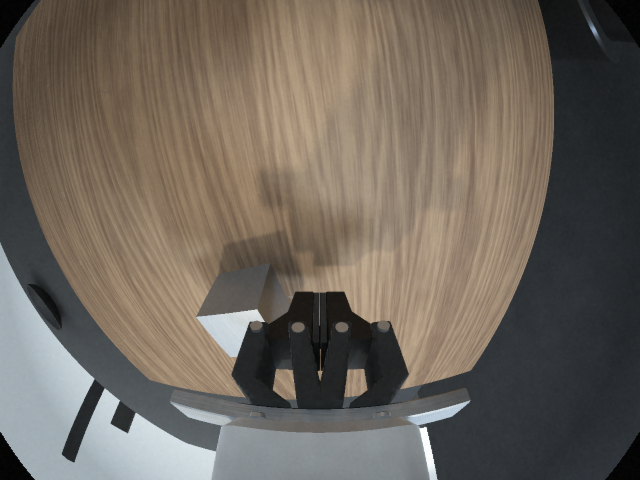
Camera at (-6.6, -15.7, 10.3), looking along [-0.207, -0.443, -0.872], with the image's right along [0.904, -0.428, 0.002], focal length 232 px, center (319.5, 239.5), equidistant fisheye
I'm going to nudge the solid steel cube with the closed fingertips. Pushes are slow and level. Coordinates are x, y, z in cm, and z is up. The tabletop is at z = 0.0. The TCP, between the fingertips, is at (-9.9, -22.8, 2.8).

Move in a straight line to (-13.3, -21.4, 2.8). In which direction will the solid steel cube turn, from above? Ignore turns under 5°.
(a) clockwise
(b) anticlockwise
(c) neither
b
